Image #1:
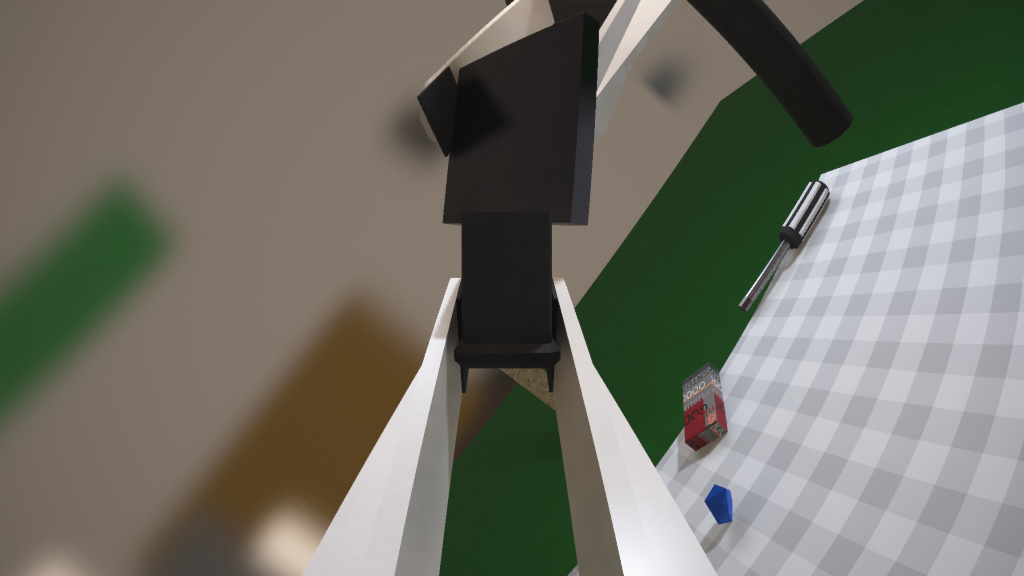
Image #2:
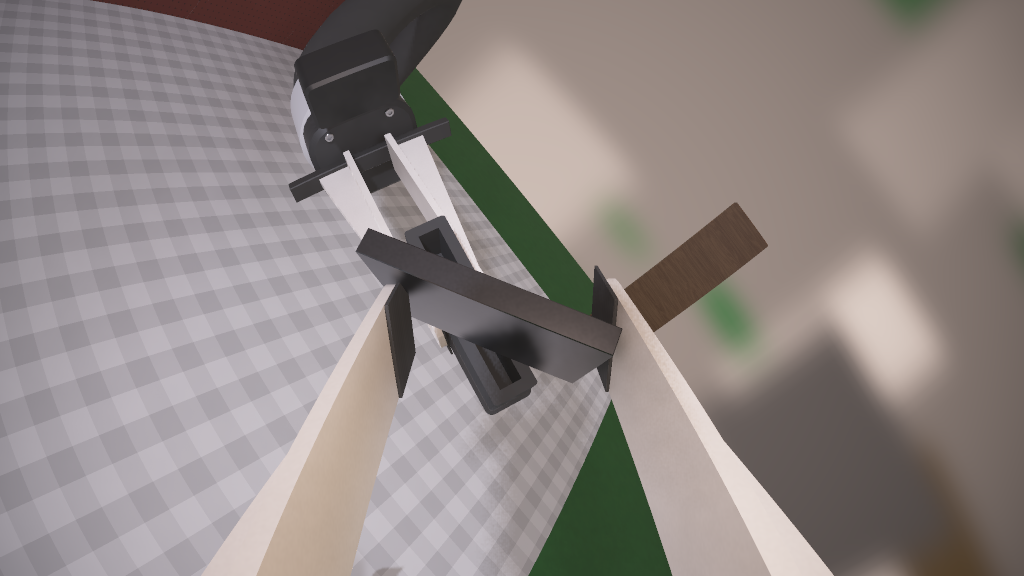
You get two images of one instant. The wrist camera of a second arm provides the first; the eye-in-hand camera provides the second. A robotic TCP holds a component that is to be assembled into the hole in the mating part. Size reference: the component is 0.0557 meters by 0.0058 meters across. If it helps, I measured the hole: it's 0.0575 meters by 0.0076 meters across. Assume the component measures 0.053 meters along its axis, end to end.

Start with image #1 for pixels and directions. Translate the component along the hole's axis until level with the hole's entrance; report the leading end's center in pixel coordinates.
(503, 232)

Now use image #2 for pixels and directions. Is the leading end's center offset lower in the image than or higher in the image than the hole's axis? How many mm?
lower, 12 mm

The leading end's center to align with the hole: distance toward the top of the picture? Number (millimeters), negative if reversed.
12

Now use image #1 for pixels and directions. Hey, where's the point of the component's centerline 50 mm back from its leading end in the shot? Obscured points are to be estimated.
(518, 54)

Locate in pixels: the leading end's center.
(503, 223)

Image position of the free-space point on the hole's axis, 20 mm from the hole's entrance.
(506, 146)

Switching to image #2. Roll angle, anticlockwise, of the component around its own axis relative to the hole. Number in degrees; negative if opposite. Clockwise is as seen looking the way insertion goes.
38

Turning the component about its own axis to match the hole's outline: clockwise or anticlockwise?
clockwise

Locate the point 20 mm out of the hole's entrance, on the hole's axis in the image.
(467, 283)

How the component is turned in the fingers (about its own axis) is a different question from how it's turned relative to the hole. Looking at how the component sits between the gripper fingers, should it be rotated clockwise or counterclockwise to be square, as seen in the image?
Counterclockwise

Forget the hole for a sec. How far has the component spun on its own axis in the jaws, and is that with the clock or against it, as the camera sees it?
24 degrees with the clock

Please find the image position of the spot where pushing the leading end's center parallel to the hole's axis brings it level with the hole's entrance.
(491, 342)

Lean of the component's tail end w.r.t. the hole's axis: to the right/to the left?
left

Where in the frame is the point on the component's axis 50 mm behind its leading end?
(484, 293)

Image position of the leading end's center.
(491, 340)

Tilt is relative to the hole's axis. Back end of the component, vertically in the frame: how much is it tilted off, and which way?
2°, down

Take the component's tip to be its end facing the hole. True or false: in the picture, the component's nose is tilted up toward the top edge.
True

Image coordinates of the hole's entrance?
(467, 304)

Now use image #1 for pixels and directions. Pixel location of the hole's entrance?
(506, 227)
